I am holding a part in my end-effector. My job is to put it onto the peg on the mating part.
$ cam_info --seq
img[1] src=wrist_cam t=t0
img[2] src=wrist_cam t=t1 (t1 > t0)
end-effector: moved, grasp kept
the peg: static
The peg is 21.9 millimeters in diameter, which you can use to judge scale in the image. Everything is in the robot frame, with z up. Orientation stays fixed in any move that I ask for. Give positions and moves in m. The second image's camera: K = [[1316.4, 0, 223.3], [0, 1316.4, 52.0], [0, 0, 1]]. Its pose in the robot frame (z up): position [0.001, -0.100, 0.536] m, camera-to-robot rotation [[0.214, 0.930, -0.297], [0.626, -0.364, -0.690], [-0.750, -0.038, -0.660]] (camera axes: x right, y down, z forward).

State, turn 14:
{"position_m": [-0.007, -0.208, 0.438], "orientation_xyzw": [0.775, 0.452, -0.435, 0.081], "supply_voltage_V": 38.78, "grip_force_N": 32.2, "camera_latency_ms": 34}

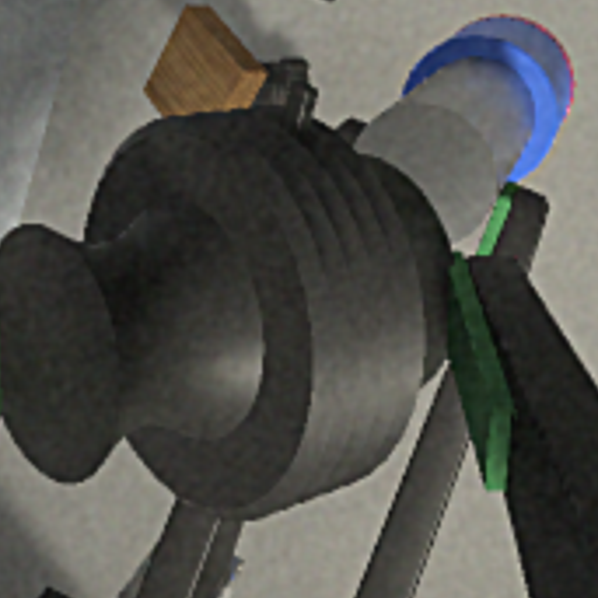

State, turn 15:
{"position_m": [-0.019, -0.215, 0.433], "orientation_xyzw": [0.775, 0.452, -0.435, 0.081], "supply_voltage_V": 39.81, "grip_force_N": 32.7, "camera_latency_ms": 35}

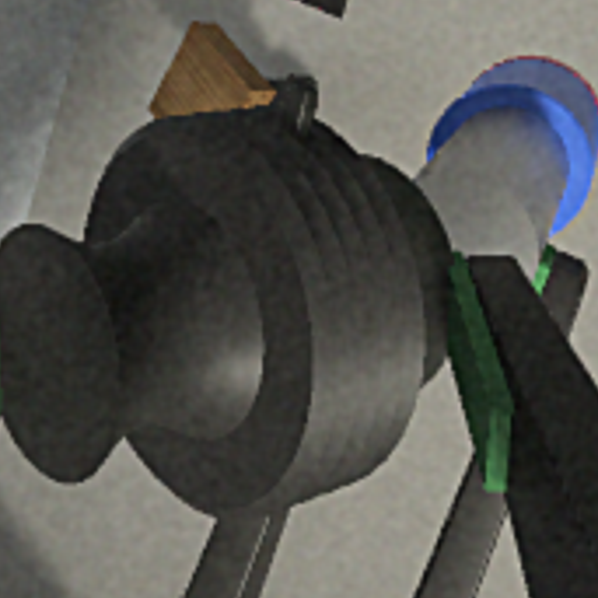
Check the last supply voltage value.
39.81 V

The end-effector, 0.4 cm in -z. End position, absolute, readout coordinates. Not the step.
[-0.019, -0.215, 0.429]
